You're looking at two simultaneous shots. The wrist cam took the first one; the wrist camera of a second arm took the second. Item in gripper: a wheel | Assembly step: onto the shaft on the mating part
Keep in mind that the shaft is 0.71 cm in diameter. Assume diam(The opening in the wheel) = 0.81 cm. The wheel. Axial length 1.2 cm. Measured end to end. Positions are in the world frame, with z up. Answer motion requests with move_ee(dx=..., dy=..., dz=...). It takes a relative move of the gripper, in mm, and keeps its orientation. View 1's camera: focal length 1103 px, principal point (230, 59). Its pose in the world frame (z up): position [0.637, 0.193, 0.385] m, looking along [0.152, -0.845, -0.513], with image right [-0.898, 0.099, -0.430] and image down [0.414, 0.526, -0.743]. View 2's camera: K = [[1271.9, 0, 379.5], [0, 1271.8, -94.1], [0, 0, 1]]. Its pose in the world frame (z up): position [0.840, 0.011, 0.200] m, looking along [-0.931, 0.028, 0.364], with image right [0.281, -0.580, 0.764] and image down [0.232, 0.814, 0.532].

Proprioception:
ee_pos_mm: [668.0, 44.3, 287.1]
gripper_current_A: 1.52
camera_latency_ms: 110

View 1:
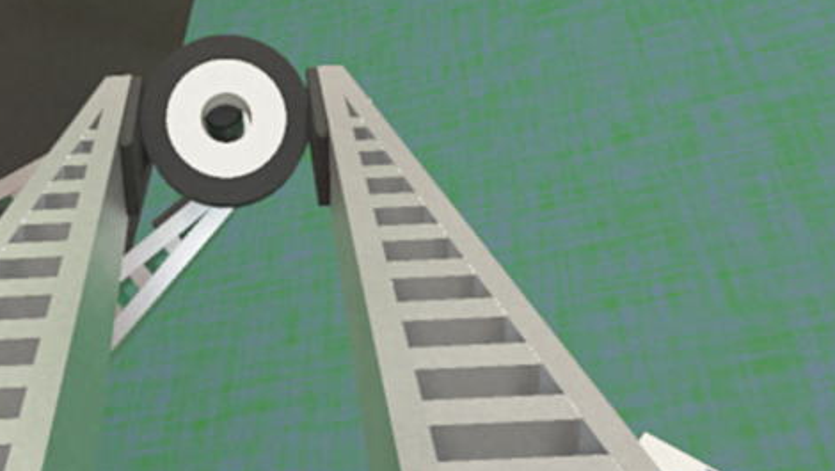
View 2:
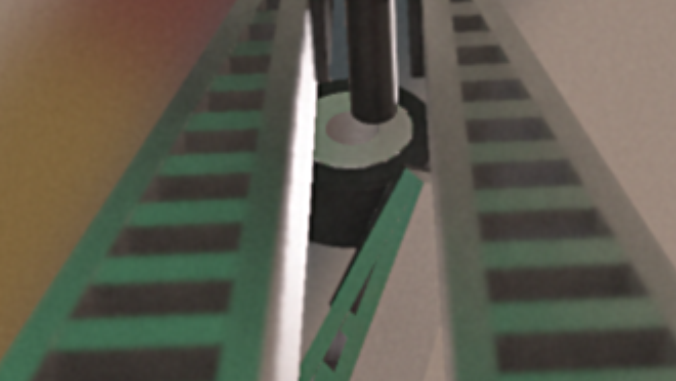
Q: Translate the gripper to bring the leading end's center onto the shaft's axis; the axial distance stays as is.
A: move_ee(dx=-0.7, dy=-2.6, dz=2.6)
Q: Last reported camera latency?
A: 110 ms
